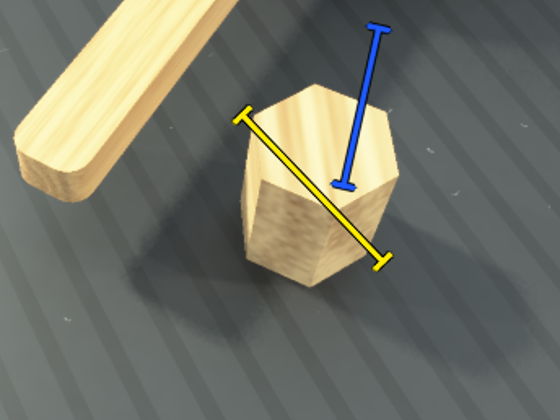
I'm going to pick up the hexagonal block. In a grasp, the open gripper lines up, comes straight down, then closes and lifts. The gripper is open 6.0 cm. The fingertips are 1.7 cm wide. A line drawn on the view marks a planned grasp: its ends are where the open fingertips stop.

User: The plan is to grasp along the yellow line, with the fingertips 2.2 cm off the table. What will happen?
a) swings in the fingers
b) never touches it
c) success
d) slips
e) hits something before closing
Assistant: c
